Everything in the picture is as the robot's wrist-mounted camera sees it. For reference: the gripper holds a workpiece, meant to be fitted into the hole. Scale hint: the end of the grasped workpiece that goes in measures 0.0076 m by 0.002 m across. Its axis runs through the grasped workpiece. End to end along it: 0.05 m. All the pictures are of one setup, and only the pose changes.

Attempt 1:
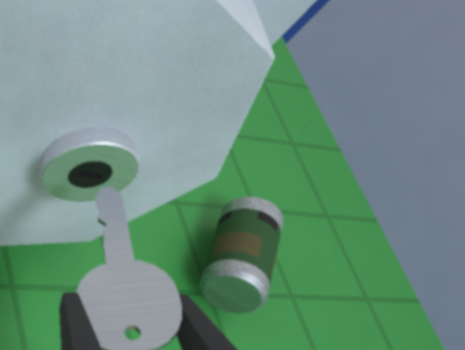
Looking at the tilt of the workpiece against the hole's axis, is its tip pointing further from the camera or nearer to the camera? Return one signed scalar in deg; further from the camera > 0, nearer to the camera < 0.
0
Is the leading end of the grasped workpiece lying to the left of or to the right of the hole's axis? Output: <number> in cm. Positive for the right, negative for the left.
0.38
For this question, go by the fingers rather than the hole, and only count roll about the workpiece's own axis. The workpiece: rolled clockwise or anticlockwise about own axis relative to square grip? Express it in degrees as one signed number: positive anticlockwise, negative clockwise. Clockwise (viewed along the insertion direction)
16
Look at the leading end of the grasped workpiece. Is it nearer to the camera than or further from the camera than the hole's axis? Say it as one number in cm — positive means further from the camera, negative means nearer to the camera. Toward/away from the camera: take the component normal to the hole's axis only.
-1.02
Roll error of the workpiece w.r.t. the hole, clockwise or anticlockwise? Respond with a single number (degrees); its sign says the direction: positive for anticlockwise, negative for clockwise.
30
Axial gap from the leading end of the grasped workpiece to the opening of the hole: 1.34 cm

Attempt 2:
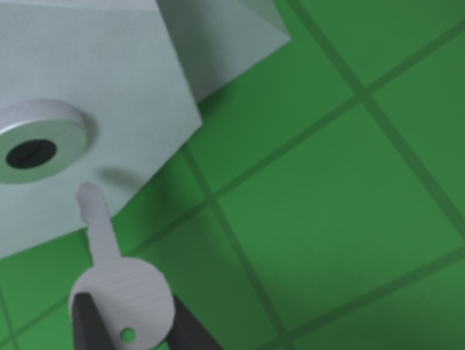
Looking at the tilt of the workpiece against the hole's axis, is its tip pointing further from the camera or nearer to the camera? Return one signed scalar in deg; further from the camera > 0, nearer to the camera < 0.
0
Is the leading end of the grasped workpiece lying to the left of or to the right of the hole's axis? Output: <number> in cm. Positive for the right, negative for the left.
1.16
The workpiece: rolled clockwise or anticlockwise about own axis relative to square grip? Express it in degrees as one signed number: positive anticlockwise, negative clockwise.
29
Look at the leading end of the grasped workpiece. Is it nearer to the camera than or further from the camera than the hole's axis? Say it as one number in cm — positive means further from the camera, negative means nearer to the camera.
1.84
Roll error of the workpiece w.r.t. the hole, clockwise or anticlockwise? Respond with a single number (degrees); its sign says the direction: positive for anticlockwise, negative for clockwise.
-28
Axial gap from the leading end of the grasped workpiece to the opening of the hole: 0.30 cm

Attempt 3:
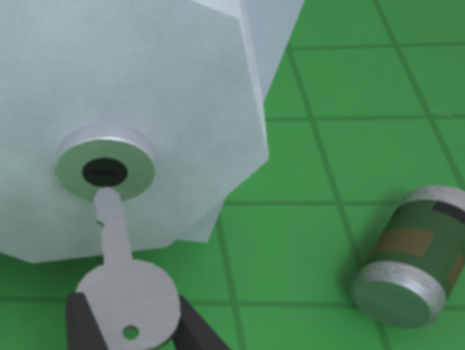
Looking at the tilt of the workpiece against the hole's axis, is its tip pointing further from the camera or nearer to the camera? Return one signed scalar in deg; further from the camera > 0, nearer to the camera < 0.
-5
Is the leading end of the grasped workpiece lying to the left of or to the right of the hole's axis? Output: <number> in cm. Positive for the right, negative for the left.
0.03
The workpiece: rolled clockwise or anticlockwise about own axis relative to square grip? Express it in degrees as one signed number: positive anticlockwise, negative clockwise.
22
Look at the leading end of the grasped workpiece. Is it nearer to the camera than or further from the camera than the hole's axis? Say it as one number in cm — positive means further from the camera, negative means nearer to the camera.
-0.78
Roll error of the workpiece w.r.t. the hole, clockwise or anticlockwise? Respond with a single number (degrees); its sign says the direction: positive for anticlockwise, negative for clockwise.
12
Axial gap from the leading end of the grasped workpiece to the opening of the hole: 1.32 cm

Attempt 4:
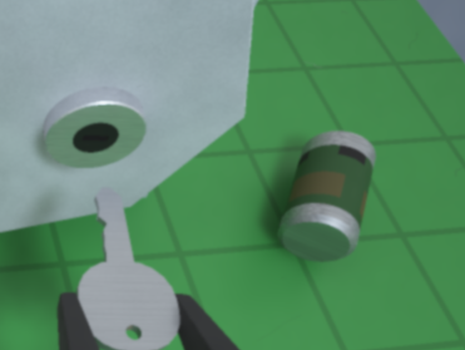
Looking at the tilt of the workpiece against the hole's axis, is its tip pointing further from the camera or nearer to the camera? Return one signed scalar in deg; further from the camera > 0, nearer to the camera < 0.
0
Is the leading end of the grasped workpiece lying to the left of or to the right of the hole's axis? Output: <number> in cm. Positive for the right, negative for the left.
0.00
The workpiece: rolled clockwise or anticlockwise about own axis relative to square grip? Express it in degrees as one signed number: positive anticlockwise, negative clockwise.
0
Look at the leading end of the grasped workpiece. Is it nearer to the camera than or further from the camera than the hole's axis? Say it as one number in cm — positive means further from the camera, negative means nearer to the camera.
0.00
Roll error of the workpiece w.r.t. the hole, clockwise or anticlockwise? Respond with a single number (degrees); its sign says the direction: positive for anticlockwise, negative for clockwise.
0
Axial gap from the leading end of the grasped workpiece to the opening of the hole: 1.91 cm

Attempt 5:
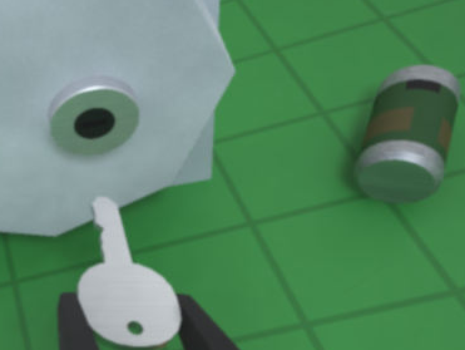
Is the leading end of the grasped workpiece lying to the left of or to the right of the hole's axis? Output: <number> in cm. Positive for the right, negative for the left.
-0.23
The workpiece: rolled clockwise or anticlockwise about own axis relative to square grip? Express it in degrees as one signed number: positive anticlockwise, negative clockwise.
0
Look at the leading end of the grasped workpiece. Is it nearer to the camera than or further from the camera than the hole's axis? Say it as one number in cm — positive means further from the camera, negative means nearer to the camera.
-0.74
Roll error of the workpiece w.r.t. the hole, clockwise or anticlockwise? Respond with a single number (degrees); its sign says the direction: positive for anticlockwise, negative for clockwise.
-20
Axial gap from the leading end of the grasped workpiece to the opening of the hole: 4.04 cm

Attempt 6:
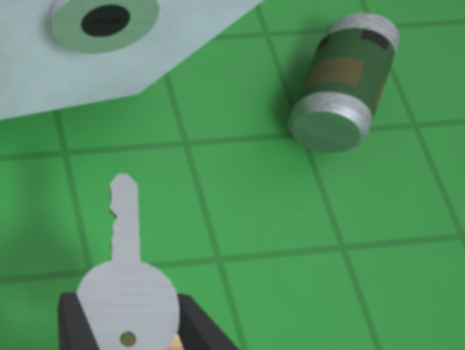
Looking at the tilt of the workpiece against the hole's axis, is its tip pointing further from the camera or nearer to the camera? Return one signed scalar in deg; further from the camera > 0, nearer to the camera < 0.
-4
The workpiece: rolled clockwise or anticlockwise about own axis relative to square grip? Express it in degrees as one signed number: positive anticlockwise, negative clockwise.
9
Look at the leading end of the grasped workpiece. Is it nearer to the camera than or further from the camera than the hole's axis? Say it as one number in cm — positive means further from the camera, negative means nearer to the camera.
0.85
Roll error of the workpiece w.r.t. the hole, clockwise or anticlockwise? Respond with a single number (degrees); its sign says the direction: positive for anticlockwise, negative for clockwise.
9
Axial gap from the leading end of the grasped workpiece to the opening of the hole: 4.45 cm
